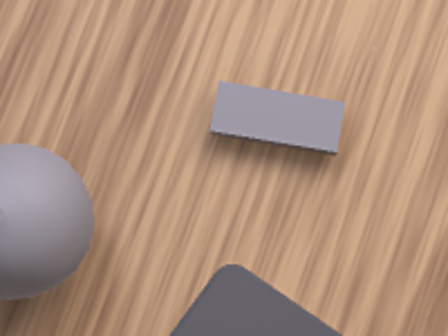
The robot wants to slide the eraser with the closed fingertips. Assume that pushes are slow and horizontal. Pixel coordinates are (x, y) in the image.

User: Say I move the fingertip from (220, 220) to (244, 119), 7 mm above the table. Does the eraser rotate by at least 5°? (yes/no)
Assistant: yes

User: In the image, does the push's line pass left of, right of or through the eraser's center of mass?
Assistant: Left of it

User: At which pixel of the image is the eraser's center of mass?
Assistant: (277, 118)

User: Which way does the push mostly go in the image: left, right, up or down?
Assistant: up
